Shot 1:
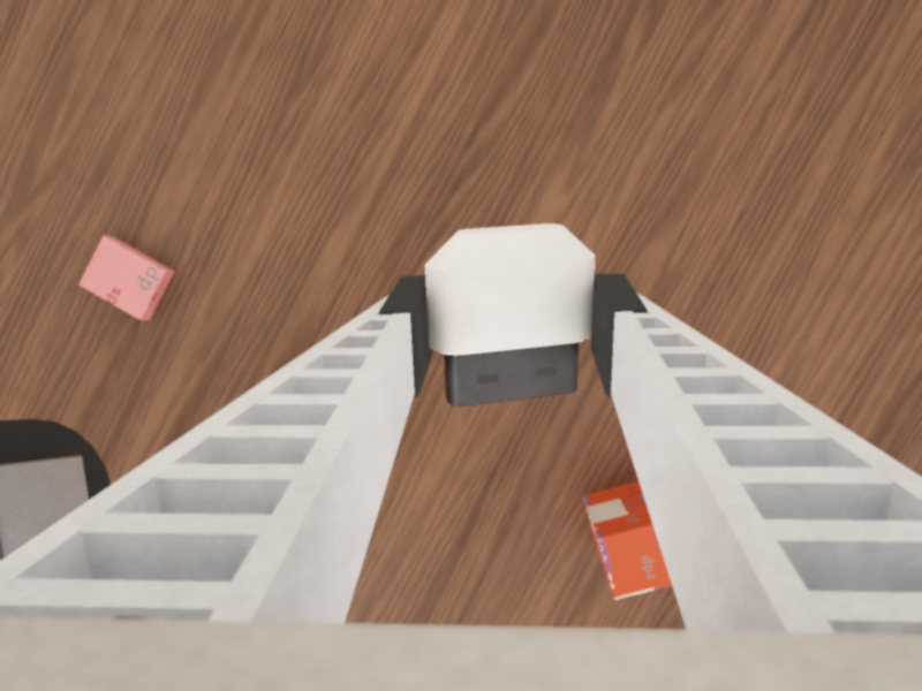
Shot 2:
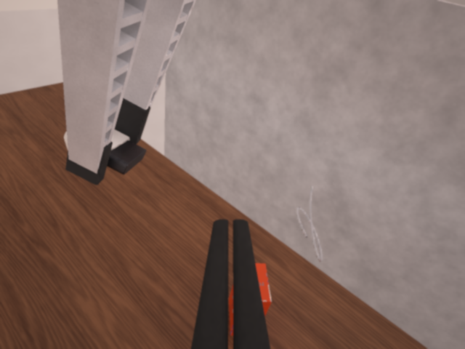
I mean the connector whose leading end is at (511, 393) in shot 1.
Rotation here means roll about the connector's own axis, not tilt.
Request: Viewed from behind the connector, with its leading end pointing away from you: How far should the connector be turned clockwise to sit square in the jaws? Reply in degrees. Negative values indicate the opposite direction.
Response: 17
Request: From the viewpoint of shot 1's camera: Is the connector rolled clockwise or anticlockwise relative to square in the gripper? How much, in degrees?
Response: Anticlockwise, 17°
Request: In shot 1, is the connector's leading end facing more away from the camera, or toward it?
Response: Away
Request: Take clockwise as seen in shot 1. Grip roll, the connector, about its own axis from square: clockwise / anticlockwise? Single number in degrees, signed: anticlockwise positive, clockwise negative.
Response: 17
